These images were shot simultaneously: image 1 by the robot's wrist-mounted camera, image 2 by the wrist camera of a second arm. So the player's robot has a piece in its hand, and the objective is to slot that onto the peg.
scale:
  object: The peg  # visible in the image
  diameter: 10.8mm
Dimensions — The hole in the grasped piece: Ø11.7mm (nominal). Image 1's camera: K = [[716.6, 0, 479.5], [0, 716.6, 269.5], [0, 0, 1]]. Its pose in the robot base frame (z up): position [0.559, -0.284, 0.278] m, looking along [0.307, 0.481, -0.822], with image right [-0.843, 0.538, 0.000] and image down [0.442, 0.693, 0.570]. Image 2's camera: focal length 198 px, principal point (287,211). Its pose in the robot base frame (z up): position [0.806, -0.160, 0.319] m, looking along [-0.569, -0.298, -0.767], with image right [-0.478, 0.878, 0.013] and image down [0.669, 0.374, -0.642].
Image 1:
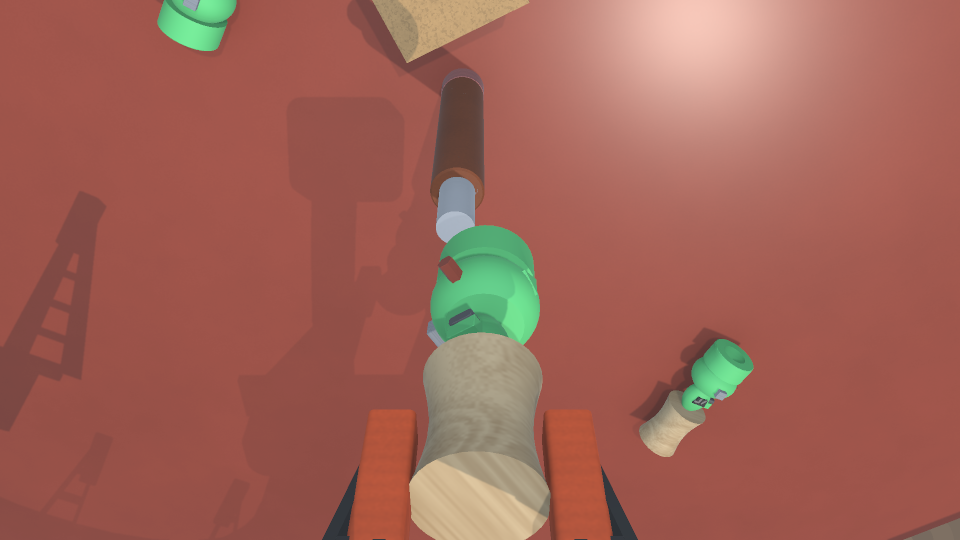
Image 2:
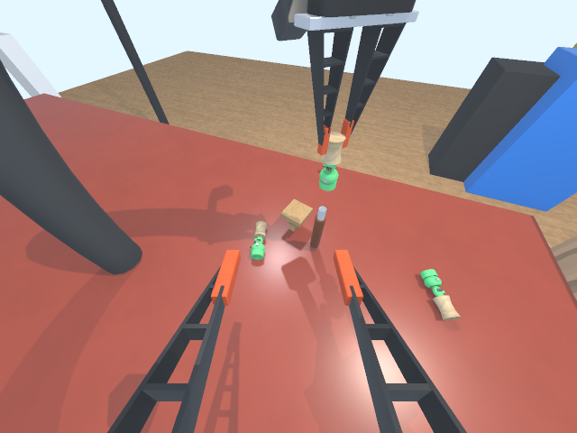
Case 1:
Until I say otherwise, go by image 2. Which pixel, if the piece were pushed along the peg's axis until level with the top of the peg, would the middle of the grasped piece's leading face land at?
(323,202)
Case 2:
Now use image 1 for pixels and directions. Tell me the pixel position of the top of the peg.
(455,228)
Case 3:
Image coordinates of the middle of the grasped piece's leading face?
(486,266)
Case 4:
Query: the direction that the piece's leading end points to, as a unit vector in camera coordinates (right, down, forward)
[0.03, -0.53, 0.85]
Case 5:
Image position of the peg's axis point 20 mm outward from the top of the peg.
(453,269)
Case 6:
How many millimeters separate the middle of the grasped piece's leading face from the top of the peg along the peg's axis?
33 mm
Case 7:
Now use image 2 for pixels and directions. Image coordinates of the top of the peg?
(322,209)
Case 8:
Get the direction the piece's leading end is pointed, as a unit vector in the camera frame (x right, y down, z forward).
[0.03, 0.66, 0.75]
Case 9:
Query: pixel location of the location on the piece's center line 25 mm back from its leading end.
(329,170)
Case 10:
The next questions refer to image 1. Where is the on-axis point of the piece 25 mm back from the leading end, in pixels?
(484,331)
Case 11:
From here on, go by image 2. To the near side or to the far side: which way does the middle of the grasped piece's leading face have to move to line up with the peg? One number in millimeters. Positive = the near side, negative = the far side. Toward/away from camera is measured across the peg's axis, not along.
+13
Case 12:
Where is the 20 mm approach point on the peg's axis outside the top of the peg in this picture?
(325,199)
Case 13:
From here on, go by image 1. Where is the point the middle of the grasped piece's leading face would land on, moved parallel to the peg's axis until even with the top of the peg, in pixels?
(485,196)
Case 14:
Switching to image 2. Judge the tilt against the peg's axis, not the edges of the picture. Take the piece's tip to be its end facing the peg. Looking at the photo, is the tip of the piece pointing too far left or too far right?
It's pointing too far right.
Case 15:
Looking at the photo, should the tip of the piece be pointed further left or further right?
It should be pointed further left.
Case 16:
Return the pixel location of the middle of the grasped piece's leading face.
(327,185)
